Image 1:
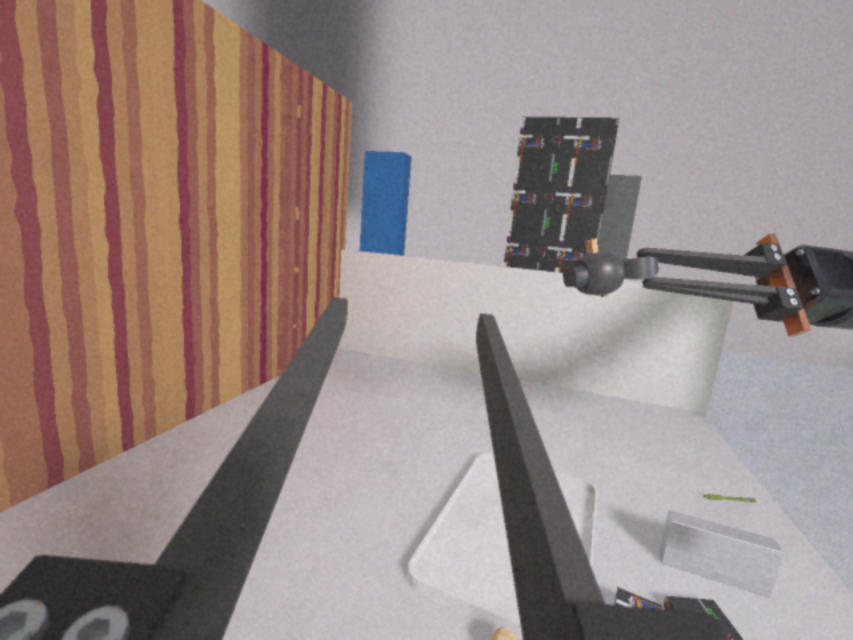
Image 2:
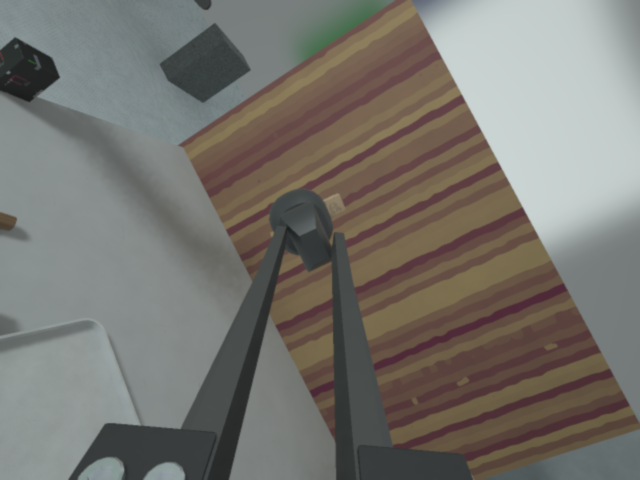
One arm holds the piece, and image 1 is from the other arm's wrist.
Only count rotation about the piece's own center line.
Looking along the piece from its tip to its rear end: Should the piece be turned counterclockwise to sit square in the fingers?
Yes
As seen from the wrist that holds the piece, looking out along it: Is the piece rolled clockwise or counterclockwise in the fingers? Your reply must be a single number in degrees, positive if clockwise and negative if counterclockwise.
-29.9
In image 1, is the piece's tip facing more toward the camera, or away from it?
Toward
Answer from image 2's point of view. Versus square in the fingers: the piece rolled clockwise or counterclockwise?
Counterclockwise
